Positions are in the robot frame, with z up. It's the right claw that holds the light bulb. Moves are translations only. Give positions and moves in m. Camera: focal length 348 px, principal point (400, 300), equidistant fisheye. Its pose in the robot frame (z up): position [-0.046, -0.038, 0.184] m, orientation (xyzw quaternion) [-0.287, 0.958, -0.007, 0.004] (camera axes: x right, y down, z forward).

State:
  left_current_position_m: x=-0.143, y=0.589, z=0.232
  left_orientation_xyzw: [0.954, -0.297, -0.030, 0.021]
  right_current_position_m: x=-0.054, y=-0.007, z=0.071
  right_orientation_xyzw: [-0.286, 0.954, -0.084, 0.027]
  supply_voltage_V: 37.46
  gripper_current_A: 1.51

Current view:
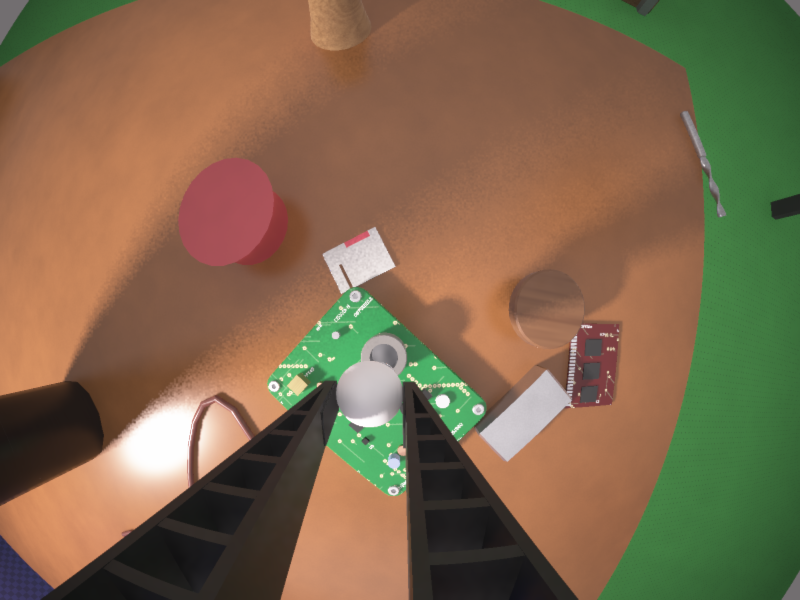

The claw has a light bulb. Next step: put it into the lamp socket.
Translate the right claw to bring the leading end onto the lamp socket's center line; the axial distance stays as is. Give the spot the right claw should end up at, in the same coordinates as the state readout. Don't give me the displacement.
x=-0.052, y=-0.010, z=0.071
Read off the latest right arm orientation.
[-0.286, 0.954, -0.084, 0.027]
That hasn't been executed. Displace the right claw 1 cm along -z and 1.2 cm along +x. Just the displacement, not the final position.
x=0.012, y=0.000, z=-0.010
